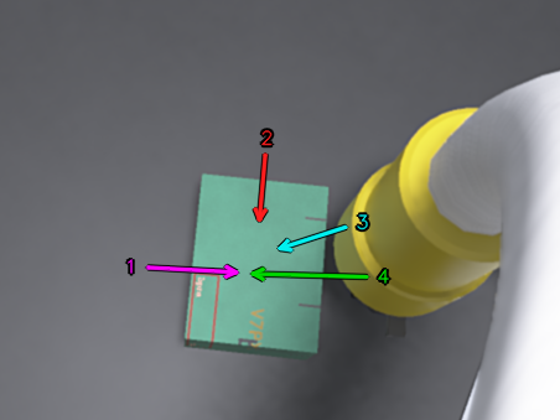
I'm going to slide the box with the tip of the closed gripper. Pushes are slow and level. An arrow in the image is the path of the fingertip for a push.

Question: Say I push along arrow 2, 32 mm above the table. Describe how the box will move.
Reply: It slides along with almost no turn.
